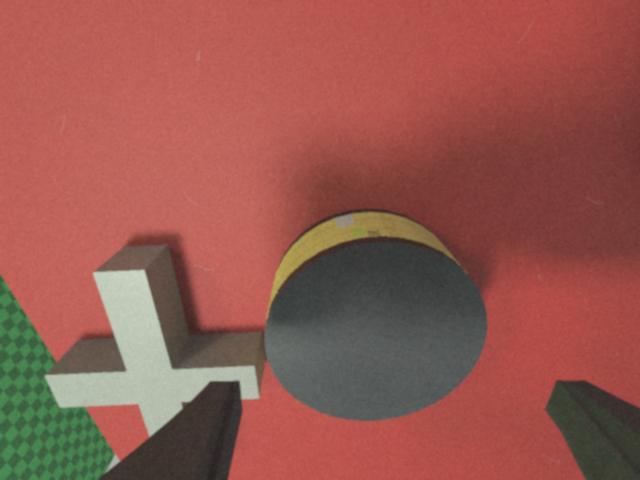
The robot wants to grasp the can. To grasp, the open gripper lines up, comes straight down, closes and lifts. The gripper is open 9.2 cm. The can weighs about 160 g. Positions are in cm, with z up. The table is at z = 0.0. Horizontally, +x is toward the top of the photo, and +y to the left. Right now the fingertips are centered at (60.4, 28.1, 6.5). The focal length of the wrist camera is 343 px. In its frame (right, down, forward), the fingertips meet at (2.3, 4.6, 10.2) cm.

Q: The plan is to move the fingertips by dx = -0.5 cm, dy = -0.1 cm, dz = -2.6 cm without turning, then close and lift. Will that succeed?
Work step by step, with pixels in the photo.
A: Open fingertips: (258, 345) and (503, 346)
Their height above the table: 3.8 cm
Way in: clear.
Between the pads: nothing. They close 0.3 cm short of it.
Answer: No.
